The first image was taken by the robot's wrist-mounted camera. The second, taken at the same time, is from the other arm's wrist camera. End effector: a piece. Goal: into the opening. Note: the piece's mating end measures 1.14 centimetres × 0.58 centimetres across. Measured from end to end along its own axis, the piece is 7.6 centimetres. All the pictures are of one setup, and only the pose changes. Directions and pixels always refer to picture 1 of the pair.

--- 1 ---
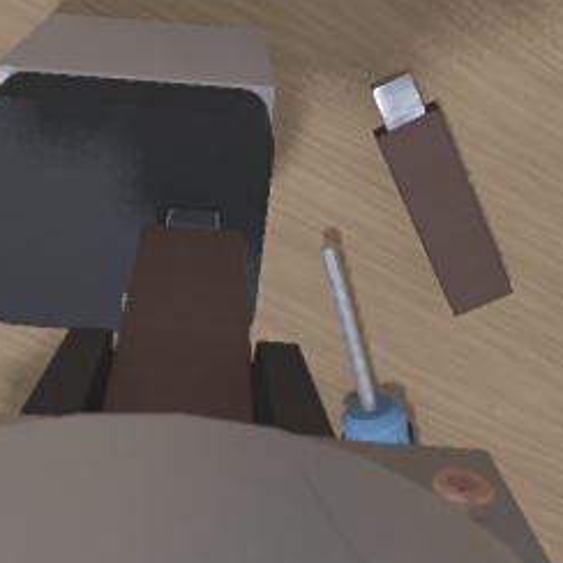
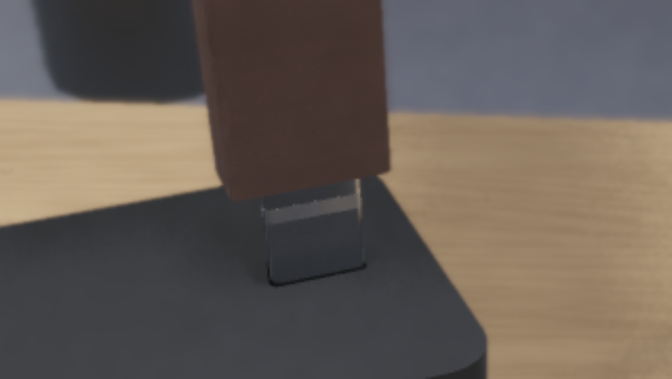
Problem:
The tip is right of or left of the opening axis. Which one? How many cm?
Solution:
0.00 cm
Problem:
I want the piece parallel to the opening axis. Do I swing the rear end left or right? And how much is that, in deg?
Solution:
0°
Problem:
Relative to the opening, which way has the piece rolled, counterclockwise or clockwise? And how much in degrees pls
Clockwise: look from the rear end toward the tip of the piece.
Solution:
0°
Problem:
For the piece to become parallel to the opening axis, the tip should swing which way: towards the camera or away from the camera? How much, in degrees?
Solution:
0°
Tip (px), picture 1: (193, 222)

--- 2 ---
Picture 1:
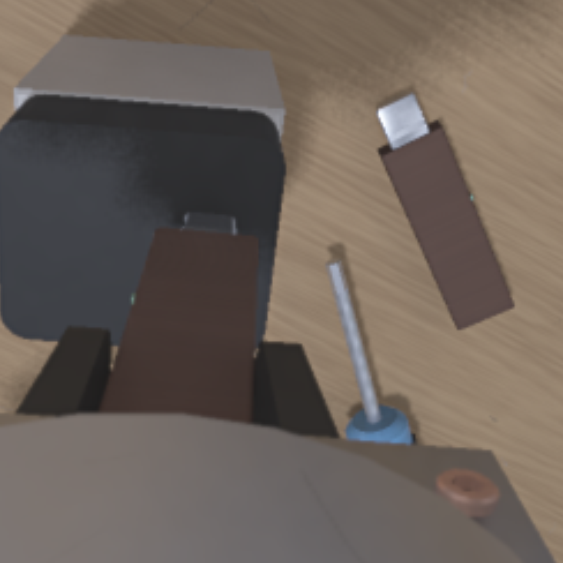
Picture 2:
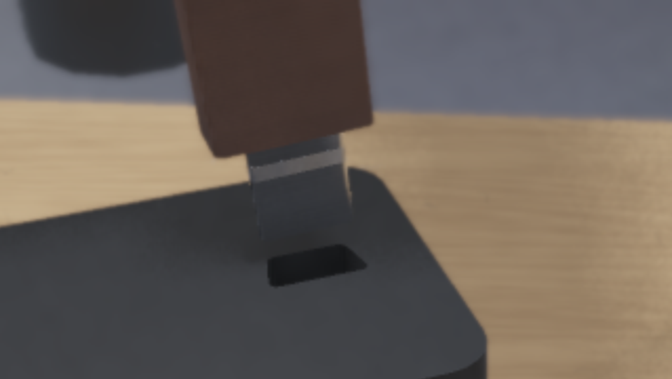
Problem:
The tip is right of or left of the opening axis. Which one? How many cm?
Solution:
0.05 cm right
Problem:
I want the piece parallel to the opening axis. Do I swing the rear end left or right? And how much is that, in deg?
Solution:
3° right
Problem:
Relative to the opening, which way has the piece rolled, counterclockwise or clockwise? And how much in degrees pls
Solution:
0°
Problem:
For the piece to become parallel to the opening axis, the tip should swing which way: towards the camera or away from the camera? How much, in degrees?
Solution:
0°
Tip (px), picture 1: (209, 227)

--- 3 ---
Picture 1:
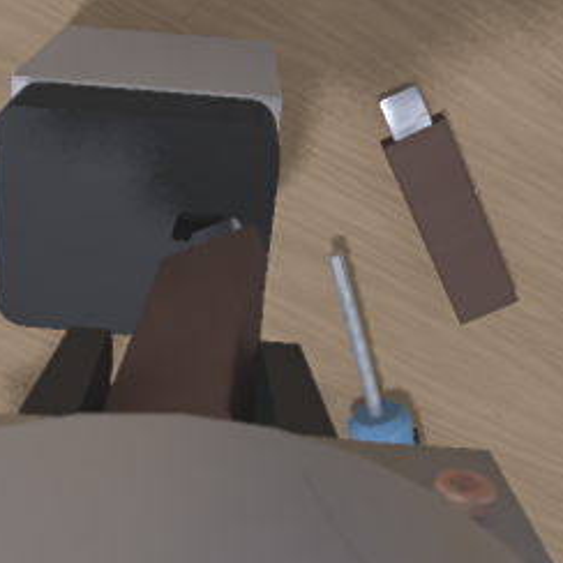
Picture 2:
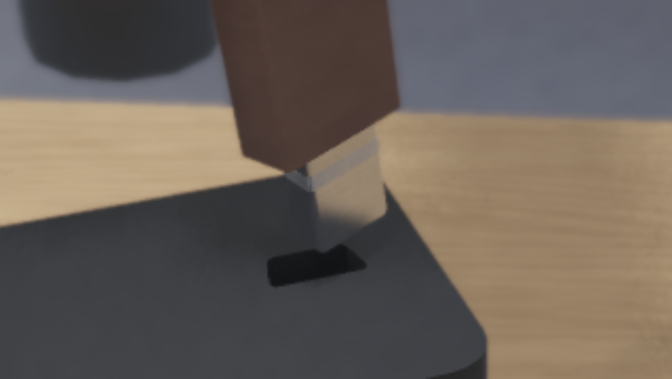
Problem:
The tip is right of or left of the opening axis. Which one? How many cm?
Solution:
0.35 cm right
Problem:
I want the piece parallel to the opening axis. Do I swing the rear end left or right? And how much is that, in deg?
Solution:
4° right
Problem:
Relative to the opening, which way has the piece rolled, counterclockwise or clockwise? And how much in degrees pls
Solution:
29° counterclockwise
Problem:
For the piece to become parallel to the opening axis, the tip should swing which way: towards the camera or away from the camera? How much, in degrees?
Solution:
2° towards
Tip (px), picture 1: (218, 237)

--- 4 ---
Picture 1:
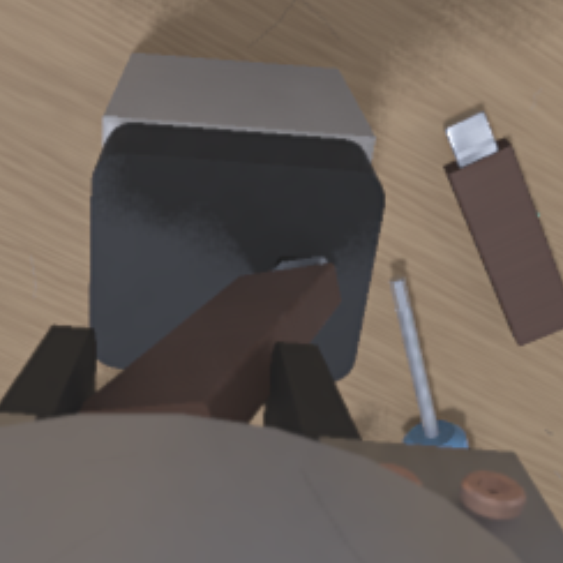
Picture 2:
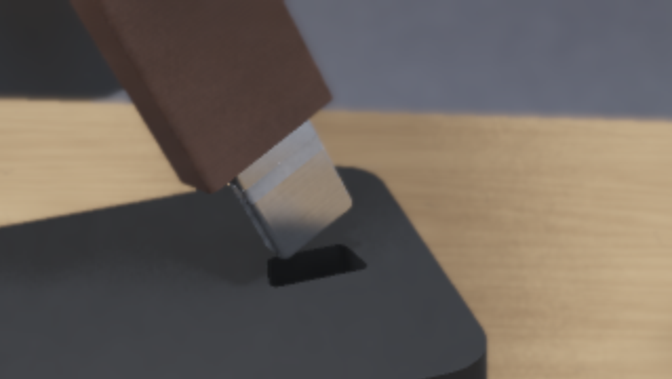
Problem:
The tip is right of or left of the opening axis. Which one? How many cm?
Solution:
0.06 cm right
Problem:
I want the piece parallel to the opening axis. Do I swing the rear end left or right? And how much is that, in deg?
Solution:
17° right
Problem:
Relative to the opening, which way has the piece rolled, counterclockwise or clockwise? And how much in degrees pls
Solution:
20° counterclockwise
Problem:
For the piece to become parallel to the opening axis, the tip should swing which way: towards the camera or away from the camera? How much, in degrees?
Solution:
14° towards
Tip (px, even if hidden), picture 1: (304, 273)
